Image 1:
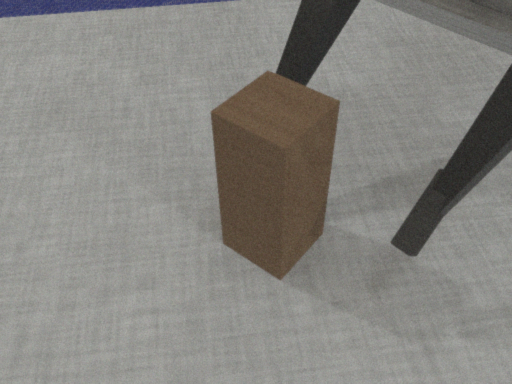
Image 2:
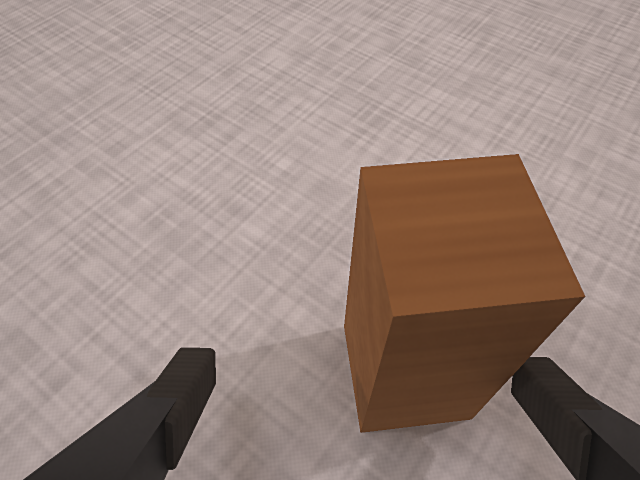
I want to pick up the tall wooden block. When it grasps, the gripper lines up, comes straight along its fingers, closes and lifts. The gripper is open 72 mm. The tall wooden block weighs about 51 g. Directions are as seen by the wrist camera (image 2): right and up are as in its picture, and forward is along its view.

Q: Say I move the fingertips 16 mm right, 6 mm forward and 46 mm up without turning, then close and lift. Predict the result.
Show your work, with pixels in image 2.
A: Open fingertips: [282, 182] and [564, 188]
Their height above the table: 54 mm
Way in: clear.
The fingers overlap it by 35 mm from their tips.
Width at the pads: 34 mm
Once gripped, the pads press on it head-on.
Weight: about 51 g
Center of mass: [426, 316]
The pads can hold that.
Answer: It's held firmly, and lifts cleanly.

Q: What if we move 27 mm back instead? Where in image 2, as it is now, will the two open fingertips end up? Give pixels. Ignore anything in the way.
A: [187, 403] and [565, 414]

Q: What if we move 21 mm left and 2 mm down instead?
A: [131, 375] and [426, 383]
